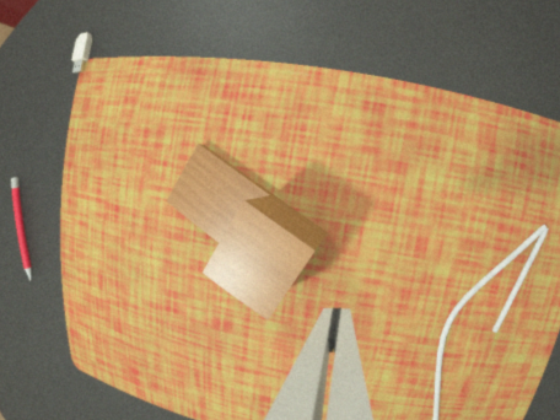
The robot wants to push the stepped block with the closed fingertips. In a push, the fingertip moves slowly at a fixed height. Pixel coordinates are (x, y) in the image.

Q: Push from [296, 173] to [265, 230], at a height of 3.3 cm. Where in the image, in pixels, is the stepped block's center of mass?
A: [258, 240]

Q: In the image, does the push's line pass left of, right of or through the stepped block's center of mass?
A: Through it

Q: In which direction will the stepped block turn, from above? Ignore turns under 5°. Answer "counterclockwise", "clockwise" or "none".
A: none
